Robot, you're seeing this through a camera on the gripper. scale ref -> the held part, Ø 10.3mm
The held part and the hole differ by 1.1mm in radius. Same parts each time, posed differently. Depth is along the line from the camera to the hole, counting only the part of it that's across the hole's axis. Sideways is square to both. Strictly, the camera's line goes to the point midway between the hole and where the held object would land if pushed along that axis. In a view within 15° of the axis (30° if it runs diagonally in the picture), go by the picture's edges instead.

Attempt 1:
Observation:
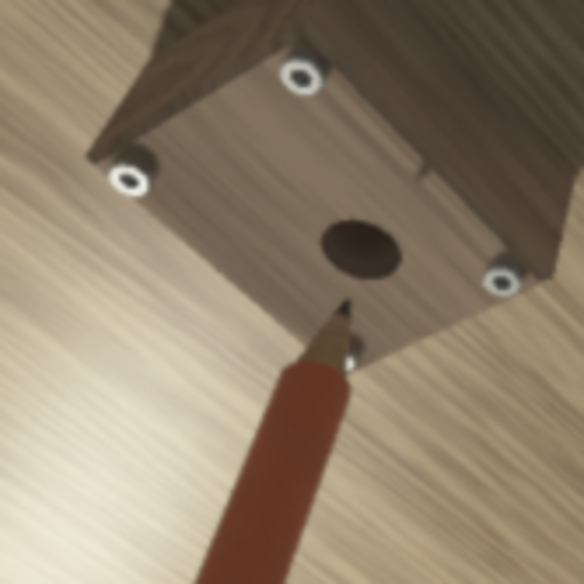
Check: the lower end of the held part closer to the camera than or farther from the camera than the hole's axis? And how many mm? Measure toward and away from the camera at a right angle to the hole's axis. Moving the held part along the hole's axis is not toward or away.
farther, 1.4 mm
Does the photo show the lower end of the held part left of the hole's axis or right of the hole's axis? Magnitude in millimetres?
right, 0.8 mm

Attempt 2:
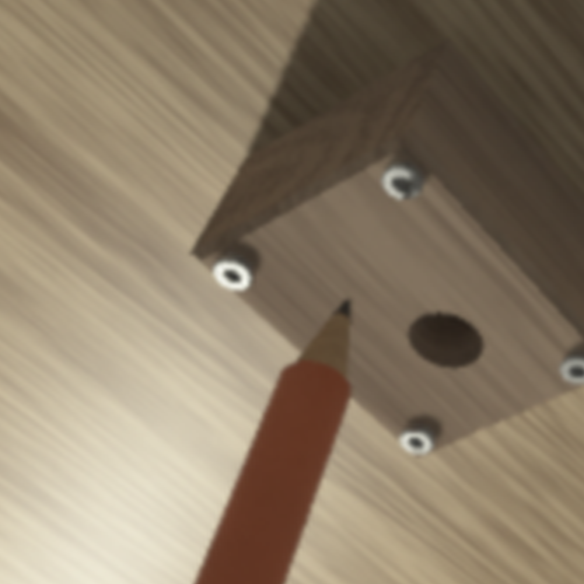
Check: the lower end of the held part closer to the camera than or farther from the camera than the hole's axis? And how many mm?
closer, 10.5 mm
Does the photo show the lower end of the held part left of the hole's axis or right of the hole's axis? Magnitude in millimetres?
left, 16.2 mm

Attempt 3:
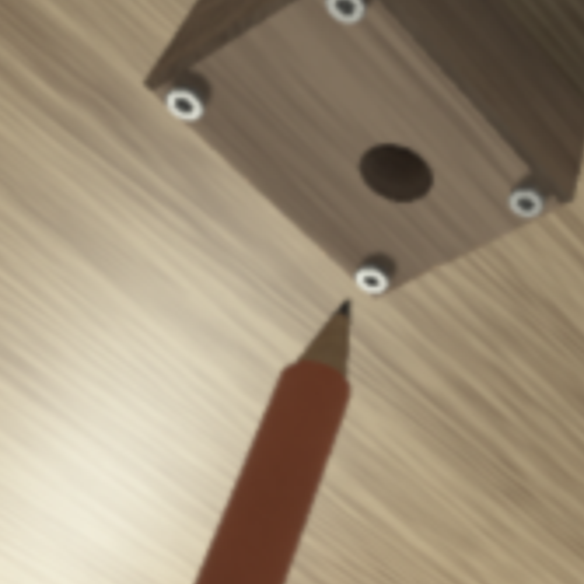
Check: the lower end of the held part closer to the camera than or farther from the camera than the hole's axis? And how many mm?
0.0 mm
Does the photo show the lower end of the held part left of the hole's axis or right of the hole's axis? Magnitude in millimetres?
0.0 mm

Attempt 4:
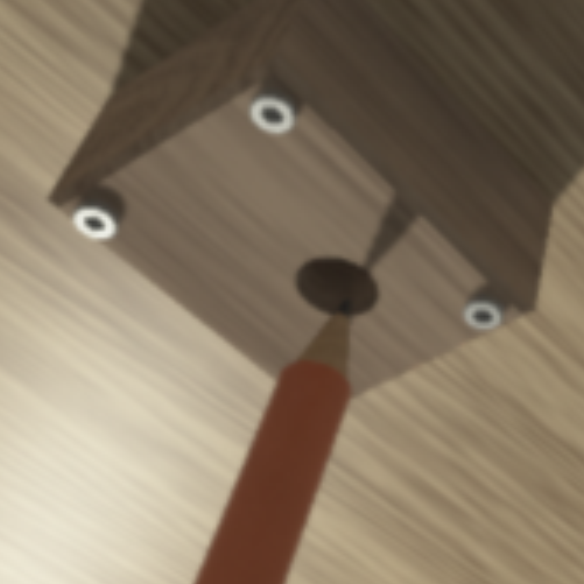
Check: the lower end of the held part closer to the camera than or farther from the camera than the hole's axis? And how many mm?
farther, 0.1 mm
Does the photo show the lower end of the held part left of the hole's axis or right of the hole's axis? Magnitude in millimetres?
right, 2.1 mm

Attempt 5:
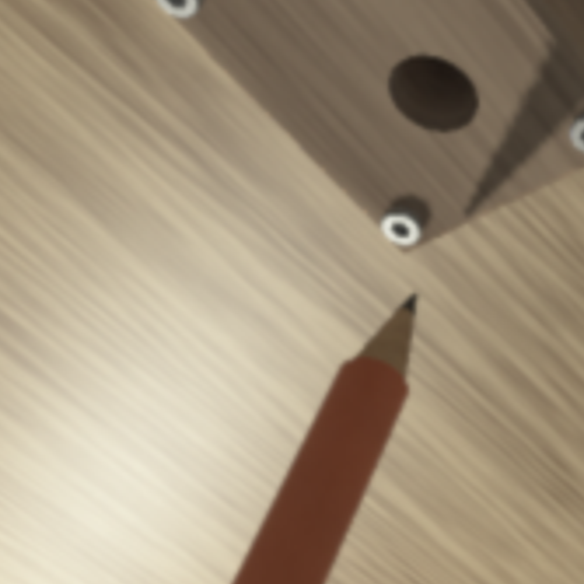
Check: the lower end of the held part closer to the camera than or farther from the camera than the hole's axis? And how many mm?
farther, 30.9 mm
